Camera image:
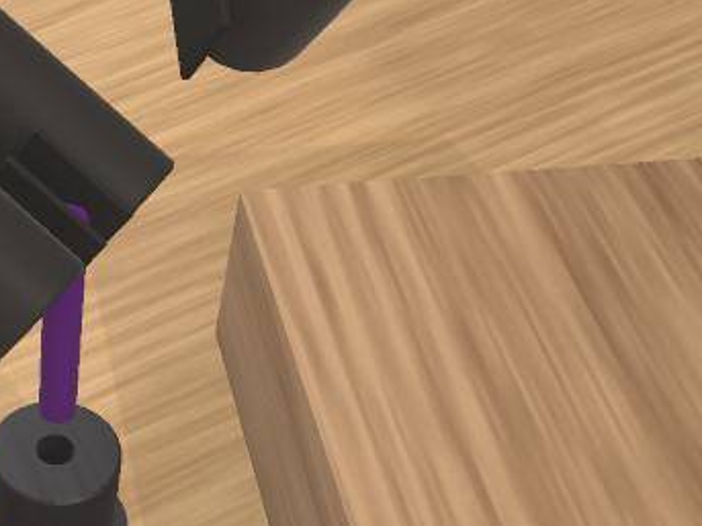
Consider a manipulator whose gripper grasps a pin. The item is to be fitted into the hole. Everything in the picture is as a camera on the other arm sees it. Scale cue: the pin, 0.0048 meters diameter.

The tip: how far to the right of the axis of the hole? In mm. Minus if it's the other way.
0.0
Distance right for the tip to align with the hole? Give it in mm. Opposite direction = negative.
0.0
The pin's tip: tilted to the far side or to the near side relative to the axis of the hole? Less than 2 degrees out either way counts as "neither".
neither
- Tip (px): [57, 410]
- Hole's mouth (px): [55, 449]
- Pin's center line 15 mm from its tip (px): [61, 331]
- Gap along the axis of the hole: 8.2 mm
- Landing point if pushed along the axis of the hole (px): [55, 449]
